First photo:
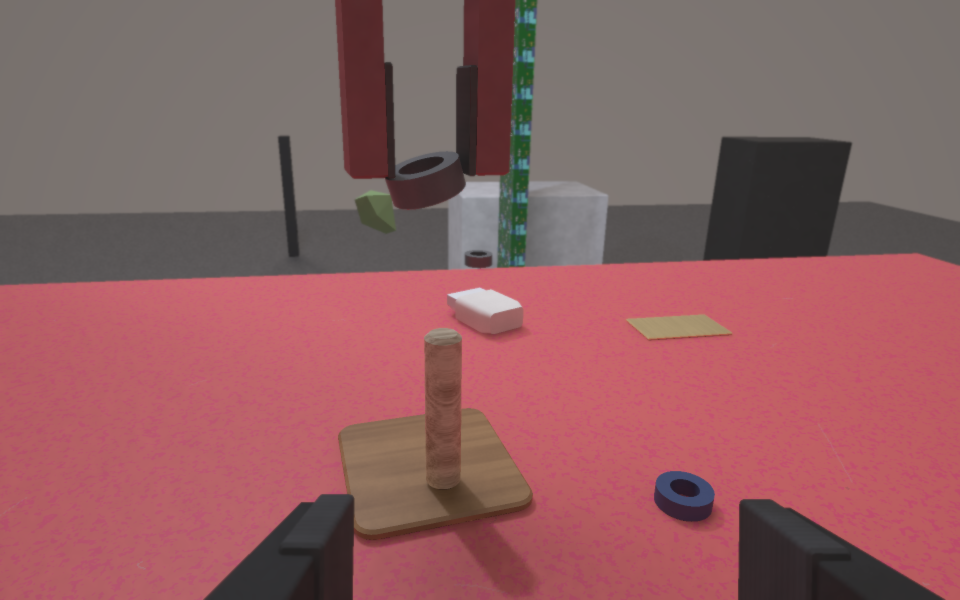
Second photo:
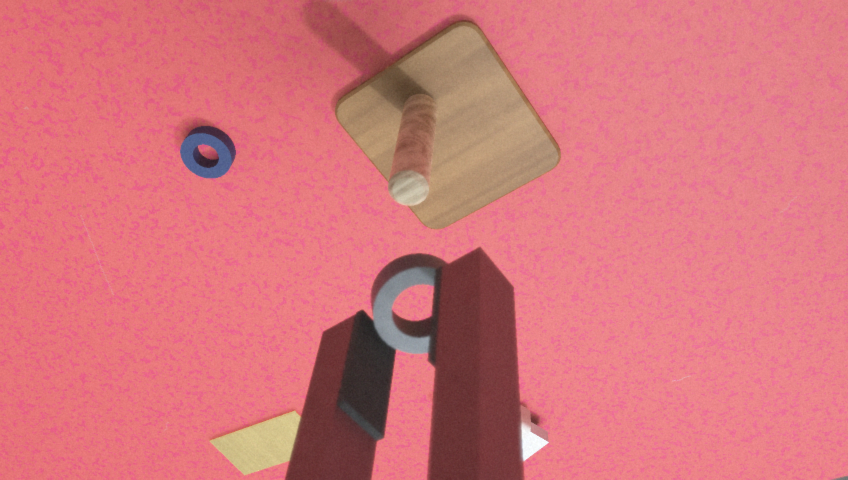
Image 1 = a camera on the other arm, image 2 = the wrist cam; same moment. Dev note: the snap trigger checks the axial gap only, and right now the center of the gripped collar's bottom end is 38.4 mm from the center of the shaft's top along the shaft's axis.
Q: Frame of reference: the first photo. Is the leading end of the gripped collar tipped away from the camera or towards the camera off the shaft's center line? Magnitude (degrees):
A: away, 9.2°
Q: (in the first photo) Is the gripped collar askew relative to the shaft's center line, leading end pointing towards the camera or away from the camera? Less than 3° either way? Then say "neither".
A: away
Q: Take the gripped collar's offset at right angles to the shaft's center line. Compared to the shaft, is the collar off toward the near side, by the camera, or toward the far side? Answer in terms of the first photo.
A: Toward the far side, 4.7 mm.
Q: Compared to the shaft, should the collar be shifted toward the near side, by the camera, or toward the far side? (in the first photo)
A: Toward the near side, 4.7 mm.
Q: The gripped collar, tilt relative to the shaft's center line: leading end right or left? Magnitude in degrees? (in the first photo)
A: right, 15.7°
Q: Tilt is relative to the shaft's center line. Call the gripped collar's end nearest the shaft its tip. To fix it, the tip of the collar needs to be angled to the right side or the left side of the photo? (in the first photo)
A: It needs to be angled to the left side.
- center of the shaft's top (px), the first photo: [443, 333]
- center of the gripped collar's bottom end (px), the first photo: [429, 194]
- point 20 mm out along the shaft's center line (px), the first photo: [443, 265]
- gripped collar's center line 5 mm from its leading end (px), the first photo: [424, 176]
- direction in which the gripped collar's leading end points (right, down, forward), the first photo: [0.24, 0.84, 0.48]
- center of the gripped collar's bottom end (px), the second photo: [416, 295]
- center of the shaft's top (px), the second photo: [407, 190]
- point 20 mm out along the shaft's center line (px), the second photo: [400, 234]
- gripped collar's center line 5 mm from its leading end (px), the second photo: [419, 305]
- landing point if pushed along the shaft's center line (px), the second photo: [427, 201]
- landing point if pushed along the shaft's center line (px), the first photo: [430, 327]
